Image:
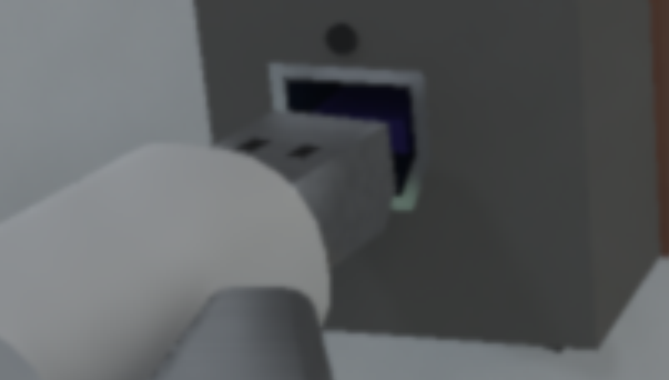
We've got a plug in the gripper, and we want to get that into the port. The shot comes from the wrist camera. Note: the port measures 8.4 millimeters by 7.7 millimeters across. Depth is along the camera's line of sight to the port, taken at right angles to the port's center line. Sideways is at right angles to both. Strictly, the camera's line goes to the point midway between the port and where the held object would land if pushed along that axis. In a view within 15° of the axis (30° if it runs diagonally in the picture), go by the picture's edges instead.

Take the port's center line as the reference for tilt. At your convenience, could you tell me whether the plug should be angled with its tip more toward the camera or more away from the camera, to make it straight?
Away

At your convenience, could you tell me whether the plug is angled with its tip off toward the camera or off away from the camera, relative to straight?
Toward

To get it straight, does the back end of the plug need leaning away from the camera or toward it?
Toward the camera

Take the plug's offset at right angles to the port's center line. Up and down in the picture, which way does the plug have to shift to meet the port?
Up

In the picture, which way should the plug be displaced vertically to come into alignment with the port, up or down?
Up

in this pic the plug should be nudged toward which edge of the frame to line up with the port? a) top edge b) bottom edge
a
